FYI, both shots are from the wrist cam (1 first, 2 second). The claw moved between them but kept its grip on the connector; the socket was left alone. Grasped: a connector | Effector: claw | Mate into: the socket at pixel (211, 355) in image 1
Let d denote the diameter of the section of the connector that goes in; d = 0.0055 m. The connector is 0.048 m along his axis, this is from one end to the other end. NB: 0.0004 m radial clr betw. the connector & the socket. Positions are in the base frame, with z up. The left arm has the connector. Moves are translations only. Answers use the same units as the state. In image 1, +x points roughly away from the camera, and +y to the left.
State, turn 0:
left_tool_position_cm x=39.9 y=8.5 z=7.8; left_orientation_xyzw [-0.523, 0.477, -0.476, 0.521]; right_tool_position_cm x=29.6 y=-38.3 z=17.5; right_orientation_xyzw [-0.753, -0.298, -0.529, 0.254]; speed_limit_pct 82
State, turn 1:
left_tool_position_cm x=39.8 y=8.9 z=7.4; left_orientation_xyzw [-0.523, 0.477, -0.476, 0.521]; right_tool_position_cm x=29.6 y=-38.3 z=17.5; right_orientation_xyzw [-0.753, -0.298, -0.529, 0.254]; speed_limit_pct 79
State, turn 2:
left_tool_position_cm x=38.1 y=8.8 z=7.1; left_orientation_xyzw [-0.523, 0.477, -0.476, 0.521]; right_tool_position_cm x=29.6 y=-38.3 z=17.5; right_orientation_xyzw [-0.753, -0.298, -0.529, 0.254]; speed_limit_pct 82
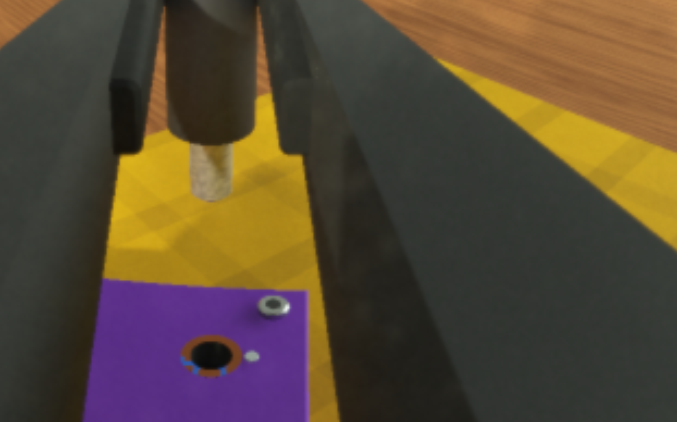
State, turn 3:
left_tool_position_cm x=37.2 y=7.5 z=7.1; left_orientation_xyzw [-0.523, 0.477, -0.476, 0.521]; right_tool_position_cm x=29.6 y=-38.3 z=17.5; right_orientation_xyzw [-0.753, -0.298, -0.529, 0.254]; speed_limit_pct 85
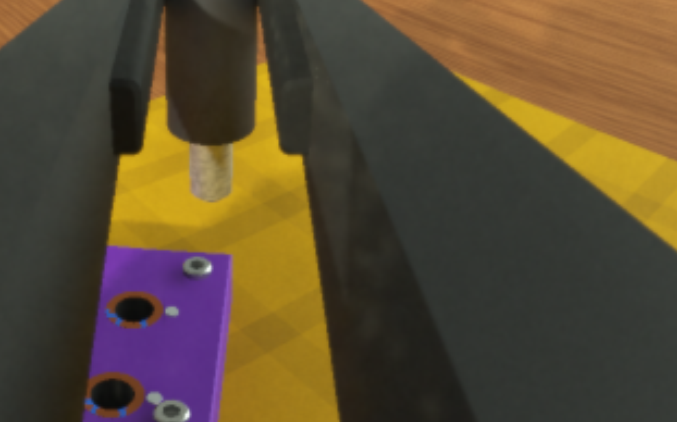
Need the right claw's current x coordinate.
29.6
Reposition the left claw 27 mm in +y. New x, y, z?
x=37.2 y=10.2 z=7.1
